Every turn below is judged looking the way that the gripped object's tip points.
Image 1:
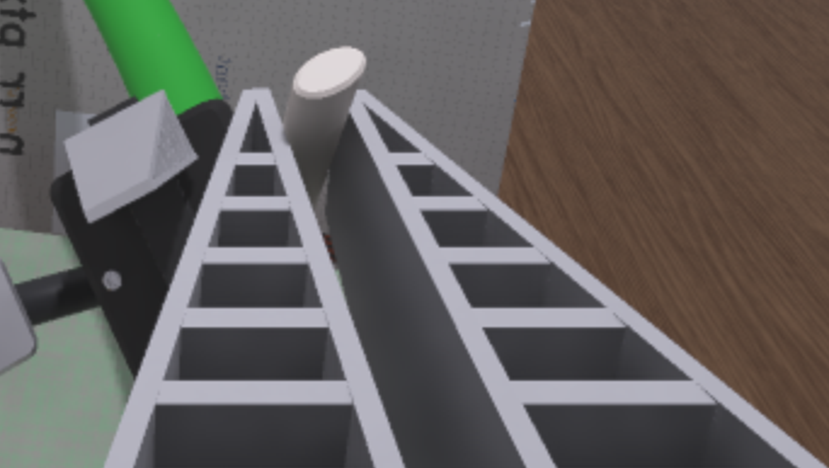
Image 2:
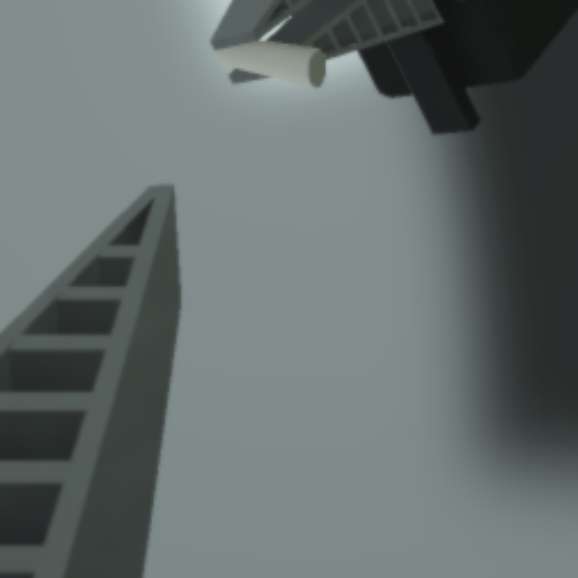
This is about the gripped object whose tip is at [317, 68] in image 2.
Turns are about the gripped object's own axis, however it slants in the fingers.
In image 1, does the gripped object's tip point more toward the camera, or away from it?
Away
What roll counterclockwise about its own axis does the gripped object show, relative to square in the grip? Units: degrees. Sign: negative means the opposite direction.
32
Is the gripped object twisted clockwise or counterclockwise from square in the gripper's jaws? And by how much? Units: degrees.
Counterclockwise, 32 degrees
